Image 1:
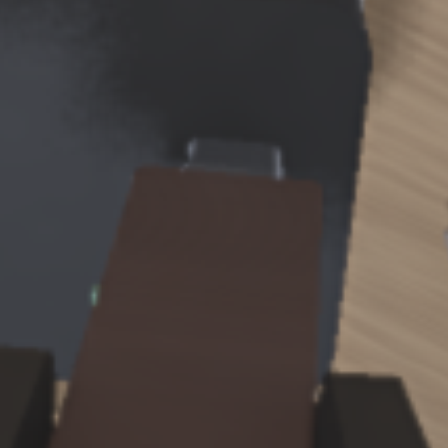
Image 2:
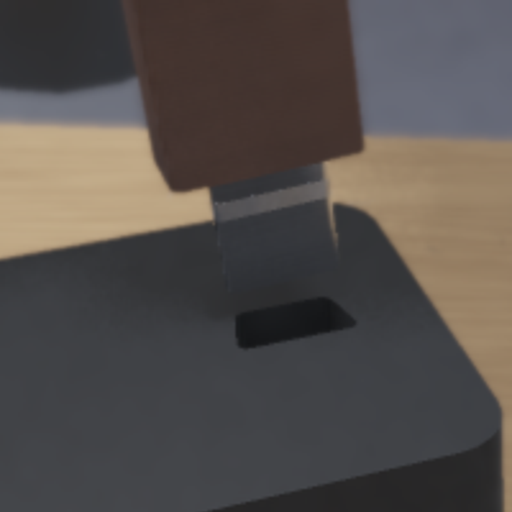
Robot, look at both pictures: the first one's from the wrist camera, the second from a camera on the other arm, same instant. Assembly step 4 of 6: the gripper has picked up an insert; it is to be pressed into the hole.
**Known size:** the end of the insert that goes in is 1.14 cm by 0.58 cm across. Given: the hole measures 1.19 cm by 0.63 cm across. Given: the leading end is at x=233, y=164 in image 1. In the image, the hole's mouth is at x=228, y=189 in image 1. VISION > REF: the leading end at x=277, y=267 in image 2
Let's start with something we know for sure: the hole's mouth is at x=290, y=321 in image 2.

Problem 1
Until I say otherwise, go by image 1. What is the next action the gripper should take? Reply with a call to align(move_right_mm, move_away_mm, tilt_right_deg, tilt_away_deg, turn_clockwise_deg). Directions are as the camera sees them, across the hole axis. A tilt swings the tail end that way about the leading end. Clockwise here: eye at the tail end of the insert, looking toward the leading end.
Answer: align(-0.5, 4.3, 3, 0, 0)
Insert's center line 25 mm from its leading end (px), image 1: x=217, y=263
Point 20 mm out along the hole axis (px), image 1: x=225, y=266
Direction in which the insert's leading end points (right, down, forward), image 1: [0.08, -0.47, 0.88]
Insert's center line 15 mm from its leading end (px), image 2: x=255, y=126
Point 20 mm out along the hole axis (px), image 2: x=272, y=131
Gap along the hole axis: 3 mm
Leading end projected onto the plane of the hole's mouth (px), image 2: x=280, y=298
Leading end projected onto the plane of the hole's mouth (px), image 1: x=233, y=153
